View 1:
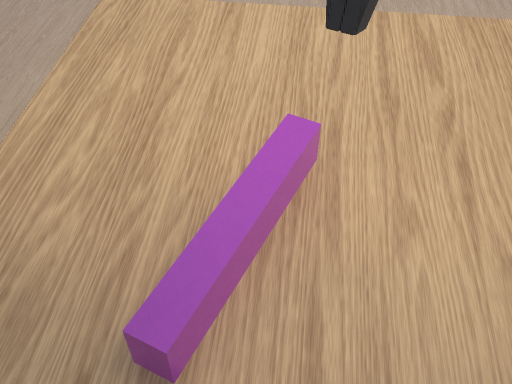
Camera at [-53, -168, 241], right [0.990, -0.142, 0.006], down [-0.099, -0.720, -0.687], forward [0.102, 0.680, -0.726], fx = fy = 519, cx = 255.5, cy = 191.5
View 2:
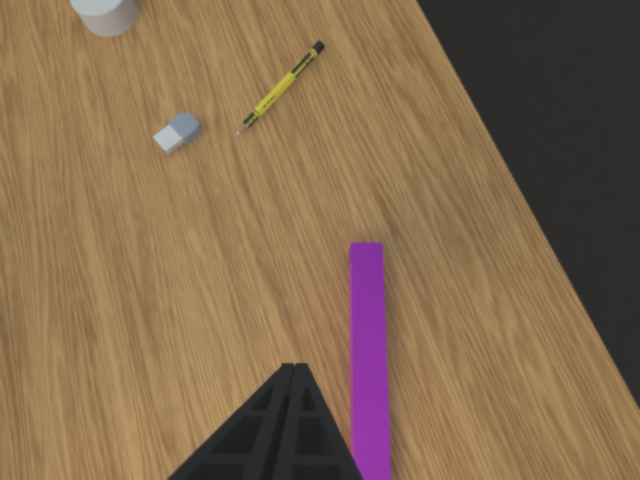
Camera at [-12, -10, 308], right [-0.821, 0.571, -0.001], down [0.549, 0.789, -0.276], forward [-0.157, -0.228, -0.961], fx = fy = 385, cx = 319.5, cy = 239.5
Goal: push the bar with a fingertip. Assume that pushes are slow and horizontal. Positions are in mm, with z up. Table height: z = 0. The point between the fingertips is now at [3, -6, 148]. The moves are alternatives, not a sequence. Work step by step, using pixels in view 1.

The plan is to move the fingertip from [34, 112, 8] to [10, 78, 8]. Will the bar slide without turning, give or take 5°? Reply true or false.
Center of mass: [240, 227]
Path: [318, 121] to [294, 156]
The line of the push goes through the center of mass.
That leaves almost no lever to turn it.
Answer: true

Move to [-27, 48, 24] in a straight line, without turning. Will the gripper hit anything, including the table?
Path of the gripper's tip: [346, 28] to [245, 177]
Height above the table: 148 mm to 24 mm
After 129 mm, a finger hits the bar at [262, 168].
Answer: Yes.

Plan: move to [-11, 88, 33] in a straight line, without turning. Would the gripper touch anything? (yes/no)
Path of the gripper's tip: [346, 28] to [262, 120]
Height above the table: 148 mm to 33 mm
Nothing is in the way.
Answer: no
